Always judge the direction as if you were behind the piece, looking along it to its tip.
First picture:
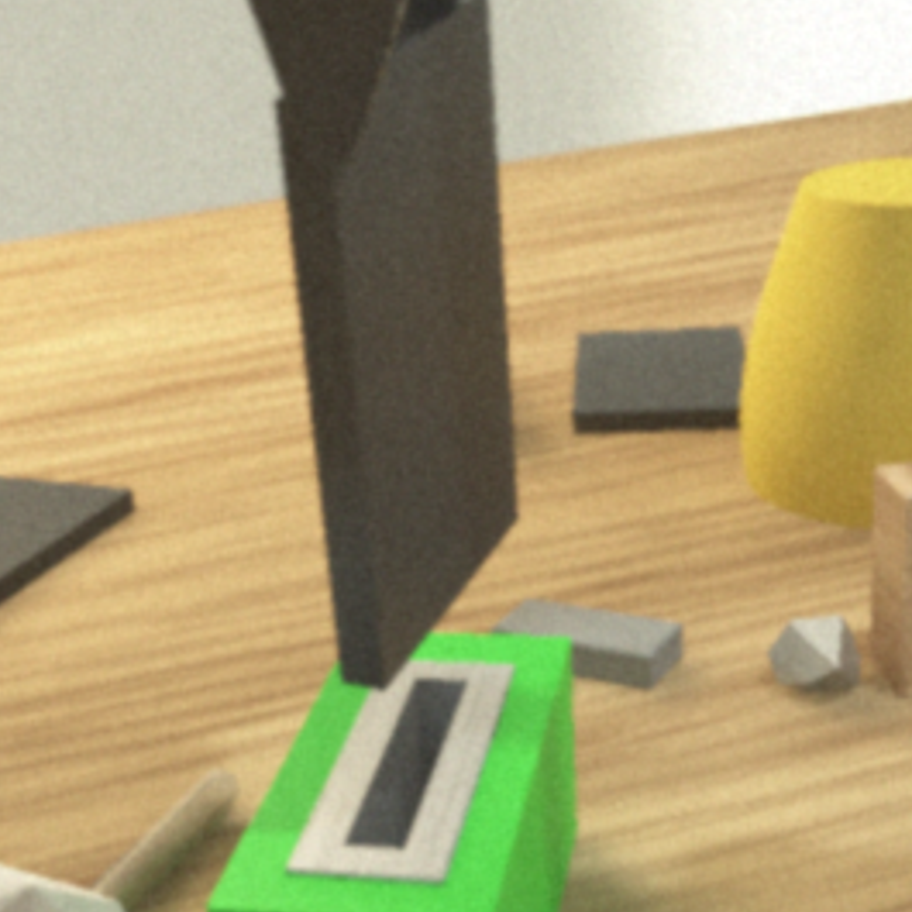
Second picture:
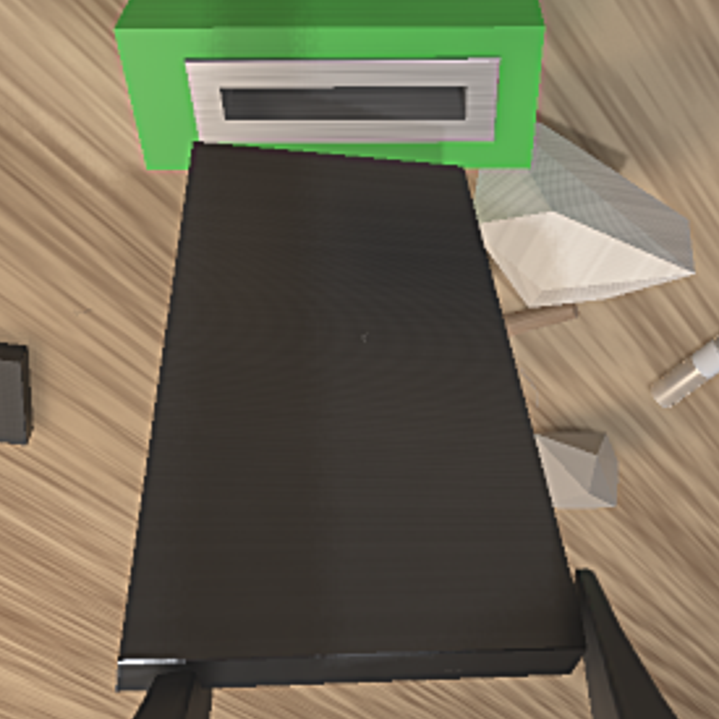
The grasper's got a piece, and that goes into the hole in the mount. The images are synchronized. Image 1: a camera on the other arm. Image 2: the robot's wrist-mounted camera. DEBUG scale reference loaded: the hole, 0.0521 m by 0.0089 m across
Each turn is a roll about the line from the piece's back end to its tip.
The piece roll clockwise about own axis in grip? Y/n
Yes
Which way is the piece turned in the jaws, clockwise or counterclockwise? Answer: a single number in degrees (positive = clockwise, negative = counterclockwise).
13
